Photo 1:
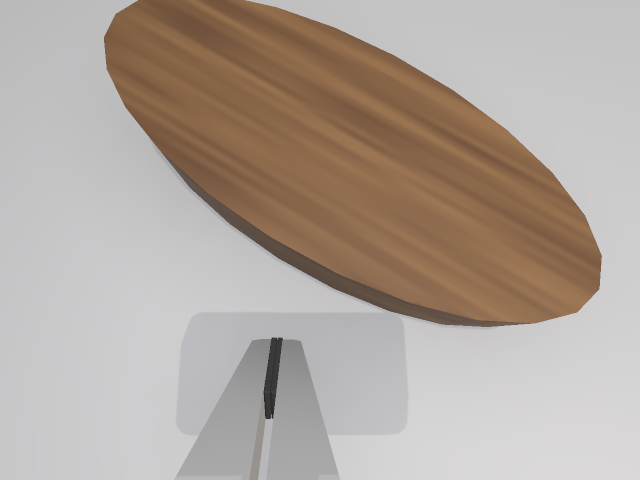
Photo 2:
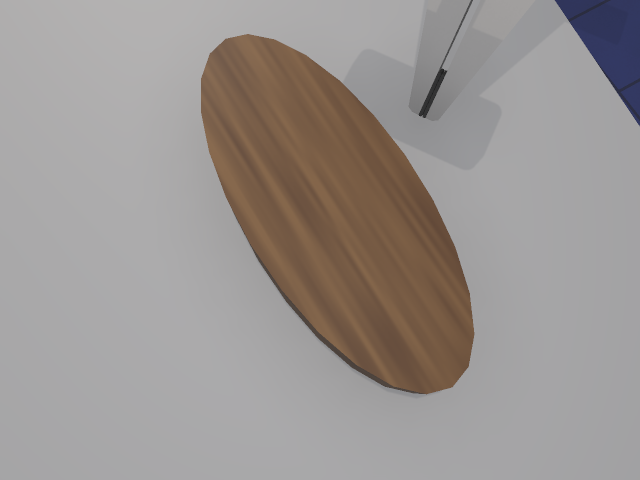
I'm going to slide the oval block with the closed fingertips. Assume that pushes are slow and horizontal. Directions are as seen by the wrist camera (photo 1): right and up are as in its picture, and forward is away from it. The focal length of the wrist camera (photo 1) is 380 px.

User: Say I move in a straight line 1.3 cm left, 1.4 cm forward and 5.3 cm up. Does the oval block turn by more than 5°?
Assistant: Yes

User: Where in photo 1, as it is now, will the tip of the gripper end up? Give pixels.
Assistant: (244, 180)

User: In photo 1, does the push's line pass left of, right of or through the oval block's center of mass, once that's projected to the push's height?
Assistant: Left of it

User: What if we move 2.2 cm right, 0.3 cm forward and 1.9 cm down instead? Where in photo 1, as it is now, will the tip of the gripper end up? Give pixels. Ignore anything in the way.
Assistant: (351, 408)
